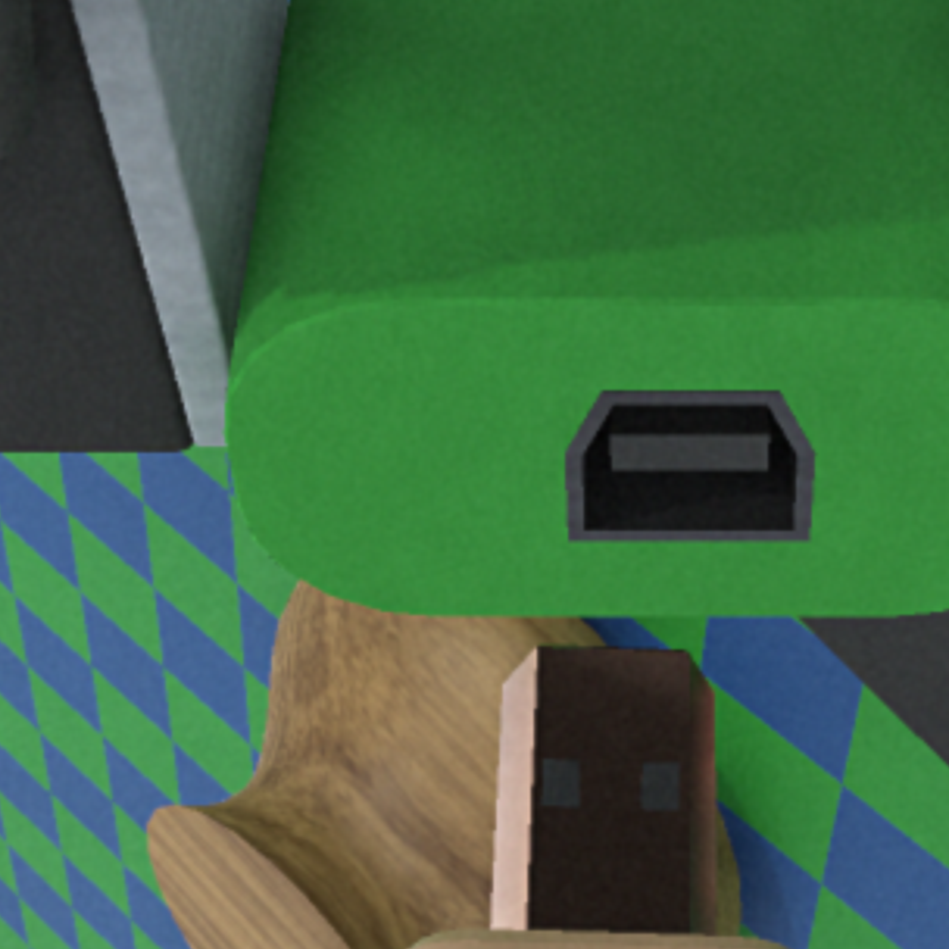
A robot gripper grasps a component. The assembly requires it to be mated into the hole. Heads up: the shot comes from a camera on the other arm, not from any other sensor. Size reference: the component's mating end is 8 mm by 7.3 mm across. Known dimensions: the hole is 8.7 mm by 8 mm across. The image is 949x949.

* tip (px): (608, 691)
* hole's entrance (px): (689, 467)
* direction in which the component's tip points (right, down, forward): [0.00, -0.77, 0.63]
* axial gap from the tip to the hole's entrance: 10.1 mm
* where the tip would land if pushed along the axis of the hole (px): (611, 483)
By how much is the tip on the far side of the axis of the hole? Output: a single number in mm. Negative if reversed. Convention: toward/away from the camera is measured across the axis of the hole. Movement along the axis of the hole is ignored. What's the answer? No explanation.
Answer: 1.0
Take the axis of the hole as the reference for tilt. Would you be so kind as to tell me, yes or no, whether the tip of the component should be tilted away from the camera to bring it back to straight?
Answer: Yes
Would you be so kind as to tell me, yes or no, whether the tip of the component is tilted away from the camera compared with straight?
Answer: No
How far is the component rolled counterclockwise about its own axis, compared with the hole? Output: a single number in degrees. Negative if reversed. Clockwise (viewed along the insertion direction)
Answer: -4
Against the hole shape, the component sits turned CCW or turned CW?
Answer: CW
